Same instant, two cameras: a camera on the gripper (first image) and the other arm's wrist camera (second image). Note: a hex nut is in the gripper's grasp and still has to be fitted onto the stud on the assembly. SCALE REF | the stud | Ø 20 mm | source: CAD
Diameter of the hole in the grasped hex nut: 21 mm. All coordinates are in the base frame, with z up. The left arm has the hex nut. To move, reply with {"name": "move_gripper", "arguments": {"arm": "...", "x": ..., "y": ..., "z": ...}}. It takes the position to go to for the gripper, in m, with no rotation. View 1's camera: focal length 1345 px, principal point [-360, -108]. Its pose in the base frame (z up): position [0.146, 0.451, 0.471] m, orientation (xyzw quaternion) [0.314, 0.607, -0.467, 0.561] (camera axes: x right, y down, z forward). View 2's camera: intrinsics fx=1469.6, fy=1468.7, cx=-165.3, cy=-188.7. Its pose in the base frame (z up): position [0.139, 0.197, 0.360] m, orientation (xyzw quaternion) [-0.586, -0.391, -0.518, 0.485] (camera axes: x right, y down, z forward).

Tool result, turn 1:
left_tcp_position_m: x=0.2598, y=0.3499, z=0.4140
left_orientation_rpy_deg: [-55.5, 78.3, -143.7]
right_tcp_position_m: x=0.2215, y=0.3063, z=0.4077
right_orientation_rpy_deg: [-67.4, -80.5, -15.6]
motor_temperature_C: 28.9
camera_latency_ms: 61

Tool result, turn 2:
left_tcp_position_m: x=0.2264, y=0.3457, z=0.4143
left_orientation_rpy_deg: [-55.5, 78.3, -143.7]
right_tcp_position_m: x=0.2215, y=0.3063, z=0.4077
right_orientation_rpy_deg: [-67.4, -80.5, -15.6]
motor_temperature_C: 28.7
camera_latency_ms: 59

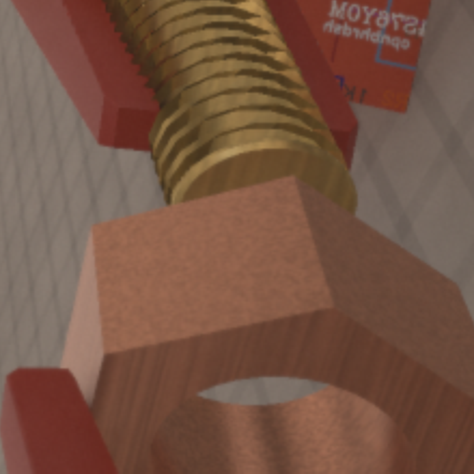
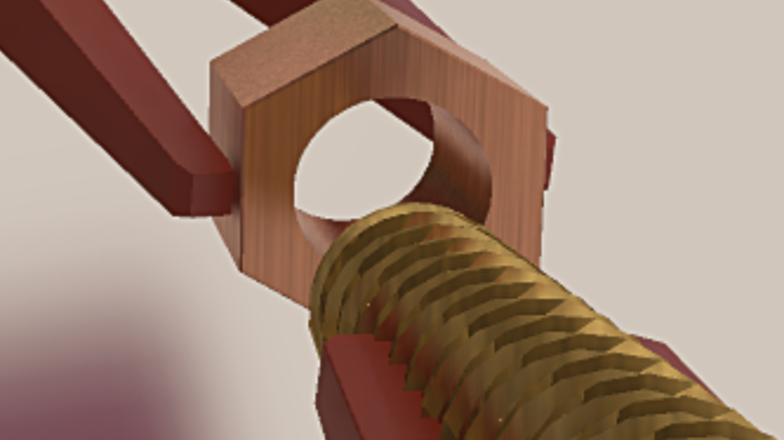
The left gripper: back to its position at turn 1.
{"name": "move_gripper", "arguments": {"arm": "left", "x": 0.2598, "y": 0.3499, "z": 0.4140}}
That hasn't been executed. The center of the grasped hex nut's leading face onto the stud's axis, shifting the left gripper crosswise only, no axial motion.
{"name": "move_gripper", "arguments": {"arm": "left", "x": 0.2283, "y": 0.3451, "z": 0.4063}}
